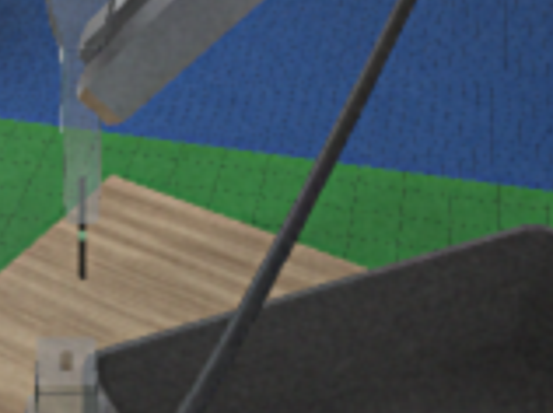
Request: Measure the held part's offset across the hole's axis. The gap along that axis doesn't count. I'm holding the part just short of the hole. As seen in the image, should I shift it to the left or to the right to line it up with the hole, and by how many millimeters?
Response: To the left, 1.8 mm
